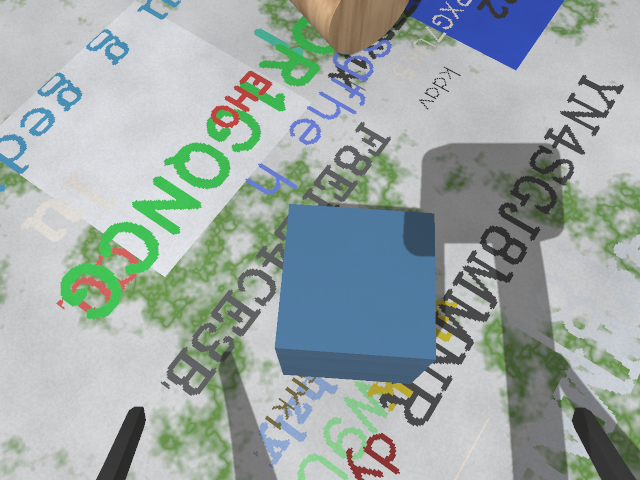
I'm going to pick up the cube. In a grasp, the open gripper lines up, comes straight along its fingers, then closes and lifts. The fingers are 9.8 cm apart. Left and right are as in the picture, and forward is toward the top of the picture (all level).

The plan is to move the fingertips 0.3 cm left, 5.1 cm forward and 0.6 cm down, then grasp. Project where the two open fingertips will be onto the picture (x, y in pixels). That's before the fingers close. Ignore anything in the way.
(162, 222) and (521, 223)

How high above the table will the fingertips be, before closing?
3.6 cm

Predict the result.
It's held firmly, and lifts cleanly.

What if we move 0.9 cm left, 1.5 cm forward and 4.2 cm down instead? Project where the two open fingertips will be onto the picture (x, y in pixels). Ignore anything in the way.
(161, 375) and (479, 376)

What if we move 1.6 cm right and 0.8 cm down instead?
(221, 416) and (626, 417)

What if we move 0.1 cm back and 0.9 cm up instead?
(131, 415) and (593, 416)

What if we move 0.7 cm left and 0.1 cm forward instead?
(116, 408) and (544, 409)

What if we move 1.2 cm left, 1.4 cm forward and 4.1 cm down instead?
(147, 379) and (468, 380)
